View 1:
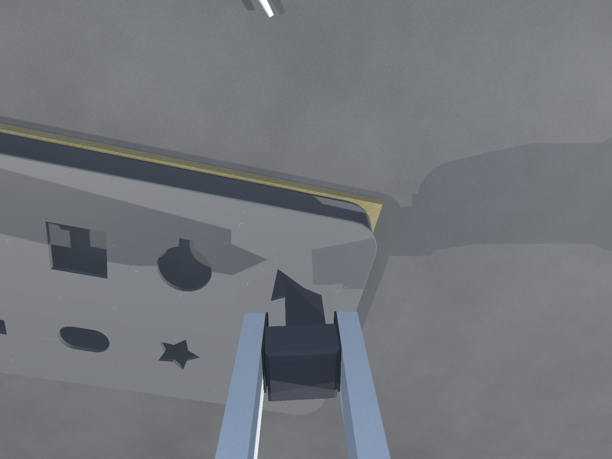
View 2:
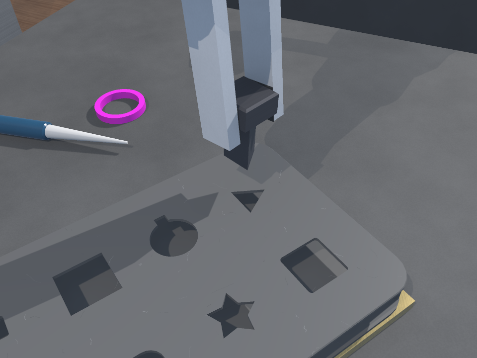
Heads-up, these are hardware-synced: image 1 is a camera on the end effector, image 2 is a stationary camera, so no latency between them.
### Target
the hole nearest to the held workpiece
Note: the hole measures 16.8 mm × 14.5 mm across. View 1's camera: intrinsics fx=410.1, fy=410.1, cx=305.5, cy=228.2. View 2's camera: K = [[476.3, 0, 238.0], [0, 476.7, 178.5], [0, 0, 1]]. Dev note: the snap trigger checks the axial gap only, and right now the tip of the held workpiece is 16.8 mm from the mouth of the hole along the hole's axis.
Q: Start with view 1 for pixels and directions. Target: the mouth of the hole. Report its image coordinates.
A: [285, 287]
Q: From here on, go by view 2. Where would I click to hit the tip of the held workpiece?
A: [241, 158]
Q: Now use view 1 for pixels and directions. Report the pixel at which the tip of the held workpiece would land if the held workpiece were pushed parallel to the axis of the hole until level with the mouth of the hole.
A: [298, 269]
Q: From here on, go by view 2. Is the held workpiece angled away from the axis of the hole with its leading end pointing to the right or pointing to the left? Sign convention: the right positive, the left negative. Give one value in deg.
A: -3
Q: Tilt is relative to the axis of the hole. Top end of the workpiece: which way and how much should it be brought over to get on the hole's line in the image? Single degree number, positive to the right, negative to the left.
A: -3°
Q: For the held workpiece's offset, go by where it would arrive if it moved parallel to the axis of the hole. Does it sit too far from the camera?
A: Yes.
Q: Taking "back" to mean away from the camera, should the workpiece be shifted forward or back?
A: forward
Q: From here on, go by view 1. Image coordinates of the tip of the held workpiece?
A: [297, 296]
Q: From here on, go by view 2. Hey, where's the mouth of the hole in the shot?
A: [248, 197]
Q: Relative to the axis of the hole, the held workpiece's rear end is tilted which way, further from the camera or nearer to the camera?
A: Further
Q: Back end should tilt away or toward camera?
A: toward
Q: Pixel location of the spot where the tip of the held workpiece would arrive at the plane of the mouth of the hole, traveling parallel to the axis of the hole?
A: [242, 183]
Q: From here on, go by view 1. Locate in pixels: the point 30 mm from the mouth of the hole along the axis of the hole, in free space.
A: [281, 340]
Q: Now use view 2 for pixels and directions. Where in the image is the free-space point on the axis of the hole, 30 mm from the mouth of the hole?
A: [247, 151]
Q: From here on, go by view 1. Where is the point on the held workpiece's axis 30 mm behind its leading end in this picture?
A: [301, 360]
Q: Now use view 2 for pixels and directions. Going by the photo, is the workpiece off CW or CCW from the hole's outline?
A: It's off 12° CCW.
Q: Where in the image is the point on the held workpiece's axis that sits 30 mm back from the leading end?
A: [244, 105]
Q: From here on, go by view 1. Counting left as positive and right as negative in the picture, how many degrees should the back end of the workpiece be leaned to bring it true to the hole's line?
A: 4°
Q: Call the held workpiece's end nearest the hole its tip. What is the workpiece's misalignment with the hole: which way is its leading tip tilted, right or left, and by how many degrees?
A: Left, 4 degrees
